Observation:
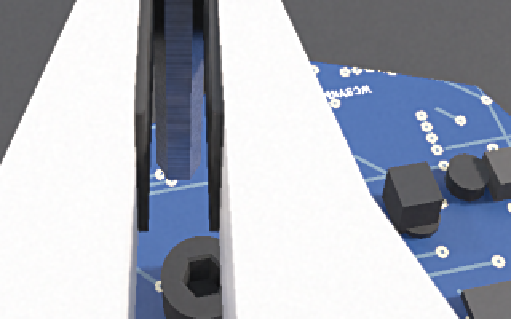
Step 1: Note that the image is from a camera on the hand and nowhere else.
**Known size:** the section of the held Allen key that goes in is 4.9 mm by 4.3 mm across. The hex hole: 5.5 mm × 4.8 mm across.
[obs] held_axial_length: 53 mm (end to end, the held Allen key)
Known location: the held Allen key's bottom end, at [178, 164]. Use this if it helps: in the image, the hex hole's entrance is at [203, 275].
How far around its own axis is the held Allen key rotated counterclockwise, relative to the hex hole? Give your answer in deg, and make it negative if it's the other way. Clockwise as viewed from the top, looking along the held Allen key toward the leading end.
-10

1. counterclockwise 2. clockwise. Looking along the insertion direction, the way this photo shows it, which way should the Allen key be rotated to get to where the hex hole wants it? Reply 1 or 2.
1

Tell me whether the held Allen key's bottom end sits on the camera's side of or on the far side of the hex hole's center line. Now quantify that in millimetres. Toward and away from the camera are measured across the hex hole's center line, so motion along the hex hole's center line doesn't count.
0.7 mm to the far side

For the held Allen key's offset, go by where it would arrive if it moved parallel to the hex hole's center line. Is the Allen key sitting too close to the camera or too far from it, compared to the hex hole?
Too far
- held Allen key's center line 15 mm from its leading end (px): [178, 82]
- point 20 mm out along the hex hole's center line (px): [201, 191]
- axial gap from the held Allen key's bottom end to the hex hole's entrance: 24.5 mm
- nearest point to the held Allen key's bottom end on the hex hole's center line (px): [200, 169]
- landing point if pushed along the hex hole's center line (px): [184, 271]
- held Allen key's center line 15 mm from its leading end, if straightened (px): [174, 81]
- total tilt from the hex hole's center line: 2 degrees
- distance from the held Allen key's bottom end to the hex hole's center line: 2.5 mm
